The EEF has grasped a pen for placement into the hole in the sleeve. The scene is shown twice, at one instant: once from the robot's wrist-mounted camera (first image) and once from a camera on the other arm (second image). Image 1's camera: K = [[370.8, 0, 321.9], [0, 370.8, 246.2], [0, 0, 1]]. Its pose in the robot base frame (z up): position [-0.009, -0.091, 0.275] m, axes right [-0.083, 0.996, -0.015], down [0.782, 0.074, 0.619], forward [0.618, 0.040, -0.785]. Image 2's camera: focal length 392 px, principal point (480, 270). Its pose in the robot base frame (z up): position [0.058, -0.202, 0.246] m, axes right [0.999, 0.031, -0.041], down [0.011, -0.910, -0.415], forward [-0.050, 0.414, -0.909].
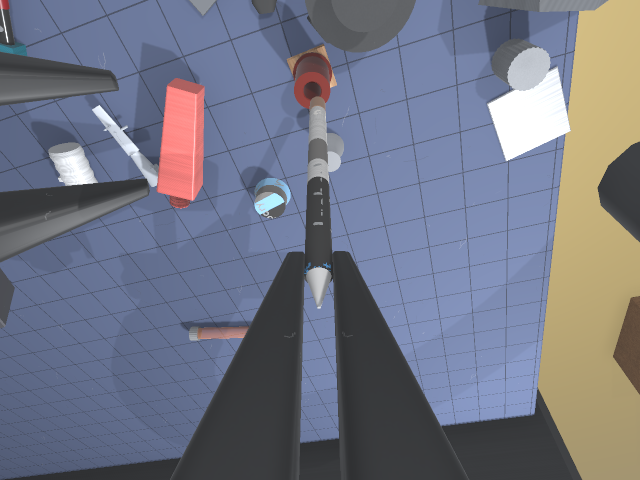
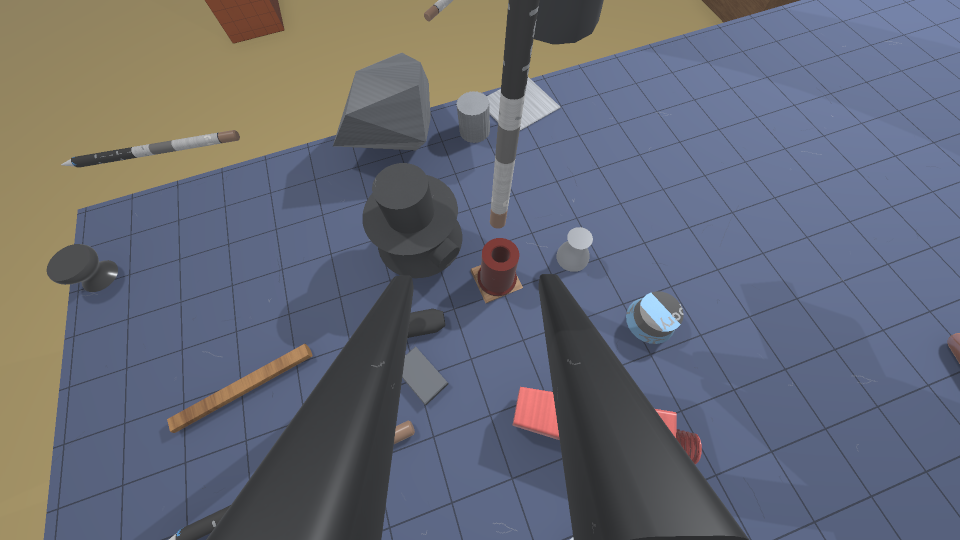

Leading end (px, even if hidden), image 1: (317, 103)
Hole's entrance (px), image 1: (312, 91)
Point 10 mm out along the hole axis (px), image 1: (311, 97)
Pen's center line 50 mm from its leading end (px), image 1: (317, 145)
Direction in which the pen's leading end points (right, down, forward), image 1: [-0.01, -0.67, 0.74]
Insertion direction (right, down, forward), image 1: [-0.01, -0.67, 0.74]
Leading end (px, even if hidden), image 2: (497, 222)
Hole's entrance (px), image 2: (500, 254)
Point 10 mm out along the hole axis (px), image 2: (501, 245)
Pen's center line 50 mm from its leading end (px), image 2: (505, 157)
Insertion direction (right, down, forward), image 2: [-0.03, 0.44, 0.90]
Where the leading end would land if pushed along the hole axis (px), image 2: (494, 249)
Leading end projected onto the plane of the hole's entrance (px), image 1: (317, 85)
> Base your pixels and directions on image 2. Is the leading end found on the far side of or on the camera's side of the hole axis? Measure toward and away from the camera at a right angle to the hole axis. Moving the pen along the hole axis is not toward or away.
Far side
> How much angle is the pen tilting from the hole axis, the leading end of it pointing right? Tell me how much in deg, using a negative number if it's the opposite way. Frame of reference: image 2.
0
